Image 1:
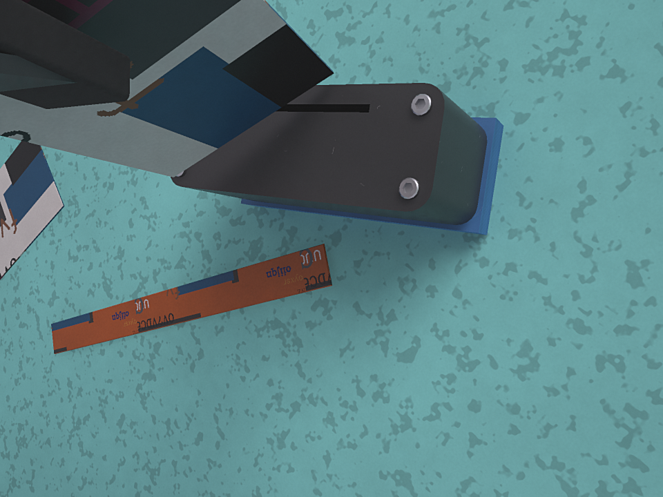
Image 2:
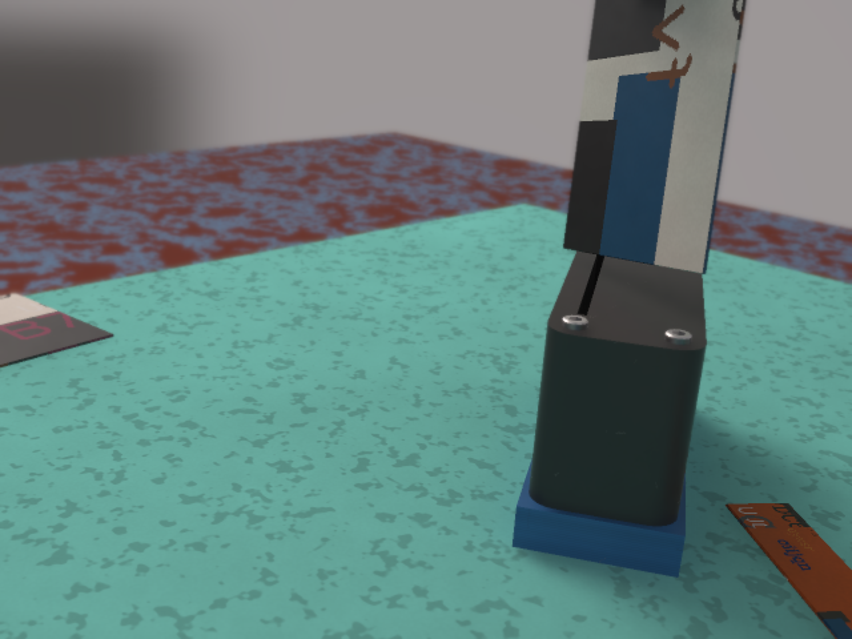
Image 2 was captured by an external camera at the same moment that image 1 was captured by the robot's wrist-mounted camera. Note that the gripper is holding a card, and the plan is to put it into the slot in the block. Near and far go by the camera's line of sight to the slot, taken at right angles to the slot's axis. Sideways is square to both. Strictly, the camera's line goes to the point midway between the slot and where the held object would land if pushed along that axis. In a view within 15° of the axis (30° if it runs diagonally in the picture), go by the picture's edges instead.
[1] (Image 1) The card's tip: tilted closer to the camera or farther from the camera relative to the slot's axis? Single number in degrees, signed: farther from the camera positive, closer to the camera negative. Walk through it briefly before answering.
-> If it were straight, the card would be seen about 42° from end-on
It's seen about 30° from end-on
Its rear end leans 42 - 30 = 12° closer to the camera, so its tip points farther from the camera
Answer: 12
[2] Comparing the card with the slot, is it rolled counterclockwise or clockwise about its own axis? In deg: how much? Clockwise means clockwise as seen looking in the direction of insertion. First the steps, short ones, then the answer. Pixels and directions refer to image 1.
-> Across its tip, its midline runs from [177, 173] to [329, 75]
Matched to the slot, that would run from [170, 120] to [338, 133]
So it's rolled about 36° counterclockwise
Answer: 36° counterclockwise
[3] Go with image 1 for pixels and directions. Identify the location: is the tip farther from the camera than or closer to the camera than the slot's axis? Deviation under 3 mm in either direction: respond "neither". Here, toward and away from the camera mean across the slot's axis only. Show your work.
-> Image 1: tip at [249, 126], slot at [281, 107]
Image 2: tip at [626, 260], slot at [593, 279]
Let g be the gap along the axis, d the offset away from image 1's camera, and s the offset downward in image 1
s ≈ 8.0 mm
In image 1 it looks 5.9 mm out along the axis: 0.64 g + 0.77 d - 0.03 s = 5.9
In image 2 it looks 5.1 mm out along the axis: 0.96 g - 0.26 d - 0.09 s = 5.1
Solving: g = 6.7 mm, d = 2.4 mm
Answer: neither
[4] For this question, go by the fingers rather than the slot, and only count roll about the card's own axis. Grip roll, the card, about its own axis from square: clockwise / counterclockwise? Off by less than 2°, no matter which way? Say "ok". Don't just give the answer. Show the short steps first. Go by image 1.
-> Across its tip, its midline runs from [177, 173] to [329, 75]
Square in the fingers, that would run from [169, 132] to [339, 119]
So it's rolled about 28° counterclockwise
Answer: counterclockwise
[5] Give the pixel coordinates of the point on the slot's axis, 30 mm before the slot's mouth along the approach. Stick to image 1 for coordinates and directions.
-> [204, 72]
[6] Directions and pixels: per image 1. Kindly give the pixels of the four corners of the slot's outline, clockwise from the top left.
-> [209, 104], [368, 104], [367, 112], [208, 110]
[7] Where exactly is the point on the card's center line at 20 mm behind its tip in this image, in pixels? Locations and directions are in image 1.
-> [210, 107]
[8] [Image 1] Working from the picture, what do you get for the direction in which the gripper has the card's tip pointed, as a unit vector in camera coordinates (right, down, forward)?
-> [0.32, 0.02, 0.95]
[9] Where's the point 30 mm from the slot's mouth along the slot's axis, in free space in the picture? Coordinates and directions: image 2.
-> [609, 149]
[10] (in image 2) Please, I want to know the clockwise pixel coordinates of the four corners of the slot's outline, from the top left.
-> [598, 250], [606, 251], [587, 315], [577, 313]
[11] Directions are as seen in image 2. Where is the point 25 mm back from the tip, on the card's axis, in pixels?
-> [642, 146]
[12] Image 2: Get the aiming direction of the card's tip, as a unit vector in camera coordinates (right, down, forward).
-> [-0.11, 0.99, 0.12]
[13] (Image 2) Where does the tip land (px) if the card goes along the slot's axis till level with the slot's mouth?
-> [622, 288]
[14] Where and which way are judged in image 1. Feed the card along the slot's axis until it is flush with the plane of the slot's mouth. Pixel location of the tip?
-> [264, 132]
